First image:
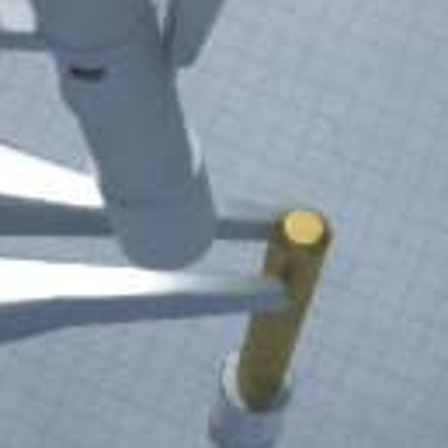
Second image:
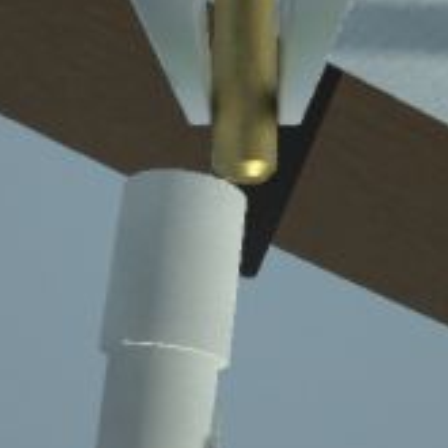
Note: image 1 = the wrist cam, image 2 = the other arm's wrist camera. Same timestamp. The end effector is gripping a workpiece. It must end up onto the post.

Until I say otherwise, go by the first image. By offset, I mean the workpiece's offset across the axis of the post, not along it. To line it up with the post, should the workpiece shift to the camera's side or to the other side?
the other side

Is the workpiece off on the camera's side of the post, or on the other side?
the camera's side

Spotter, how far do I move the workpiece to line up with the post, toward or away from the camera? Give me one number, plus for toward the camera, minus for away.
-9.6 mm

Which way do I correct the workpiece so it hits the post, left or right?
right

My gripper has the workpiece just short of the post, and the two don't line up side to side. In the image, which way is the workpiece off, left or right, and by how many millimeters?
Left, 23.7 mm

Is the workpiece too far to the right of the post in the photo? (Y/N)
N

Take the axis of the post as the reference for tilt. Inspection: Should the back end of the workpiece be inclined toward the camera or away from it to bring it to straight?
The back end should be inclined 6° away from the camera.

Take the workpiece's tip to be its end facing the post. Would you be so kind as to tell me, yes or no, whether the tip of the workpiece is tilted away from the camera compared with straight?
Yes

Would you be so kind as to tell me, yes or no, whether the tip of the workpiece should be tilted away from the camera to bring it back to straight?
No

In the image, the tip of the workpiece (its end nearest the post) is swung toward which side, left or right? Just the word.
right

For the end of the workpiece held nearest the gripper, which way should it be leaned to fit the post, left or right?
right
